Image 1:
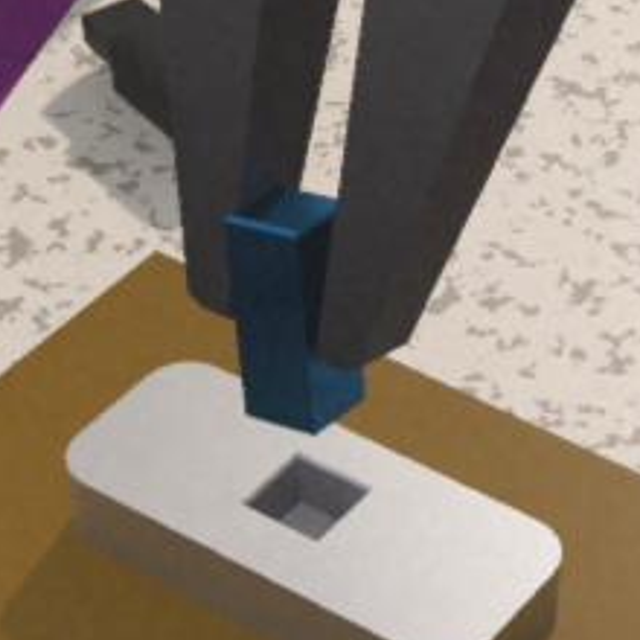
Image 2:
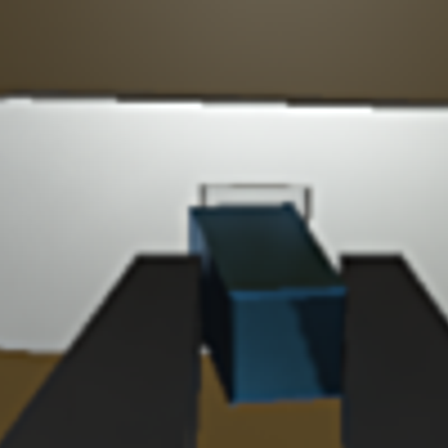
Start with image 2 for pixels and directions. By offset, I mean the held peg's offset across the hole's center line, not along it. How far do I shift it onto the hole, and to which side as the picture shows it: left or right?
1.3 mm to the right

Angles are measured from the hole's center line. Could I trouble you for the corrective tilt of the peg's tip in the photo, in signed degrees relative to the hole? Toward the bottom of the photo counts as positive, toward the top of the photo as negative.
+8°

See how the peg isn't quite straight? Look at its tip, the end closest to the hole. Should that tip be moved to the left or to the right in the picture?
Right

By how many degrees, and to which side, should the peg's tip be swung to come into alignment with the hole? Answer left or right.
10 degrees, right

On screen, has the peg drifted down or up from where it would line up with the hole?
Up

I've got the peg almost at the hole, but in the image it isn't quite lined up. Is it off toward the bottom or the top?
top
